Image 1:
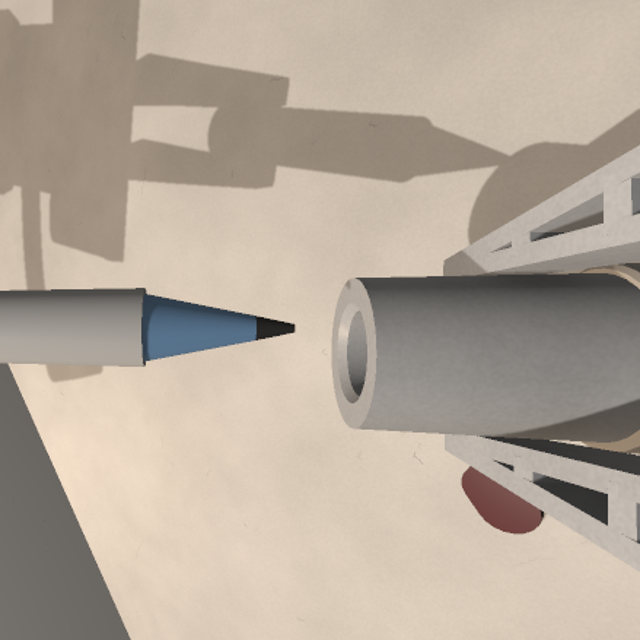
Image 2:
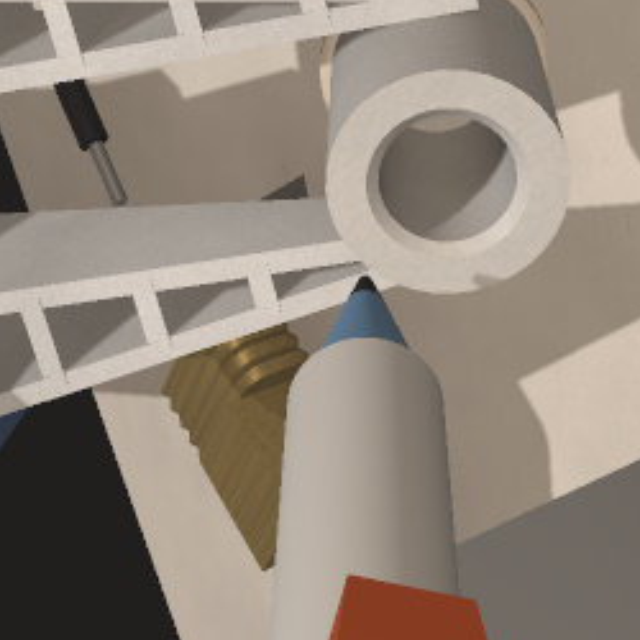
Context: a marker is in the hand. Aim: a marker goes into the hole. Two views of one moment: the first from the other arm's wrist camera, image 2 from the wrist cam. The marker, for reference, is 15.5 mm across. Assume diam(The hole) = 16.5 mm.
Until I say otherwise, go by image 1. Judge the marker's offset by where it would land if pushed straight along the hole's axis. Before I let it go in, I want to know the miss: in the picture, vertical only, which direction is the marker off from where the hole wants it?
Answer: Up

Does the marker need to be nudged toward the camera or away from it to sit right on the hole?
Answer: Away from it

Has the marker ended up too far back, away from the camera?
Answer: No

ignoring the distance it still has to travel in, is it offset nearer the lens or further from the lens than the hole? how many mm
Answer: nearer the lens, 10.9 mm
